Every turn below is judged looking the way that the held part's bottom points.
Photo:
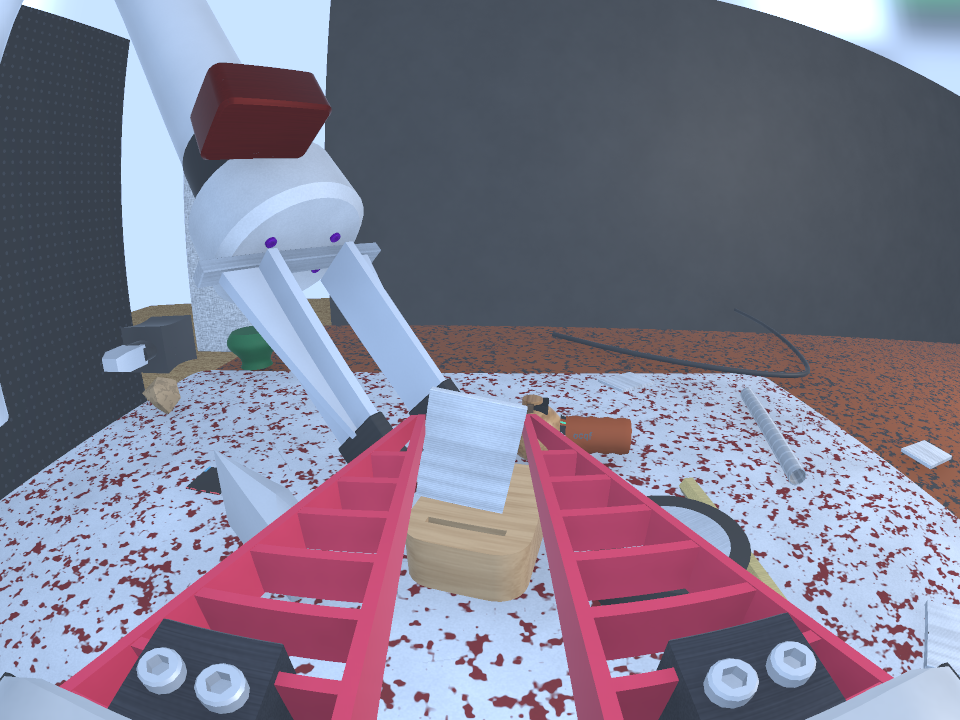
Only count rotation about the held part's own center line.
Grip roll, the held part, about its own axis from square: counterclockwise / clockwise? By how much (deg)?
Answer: 8° clockwise
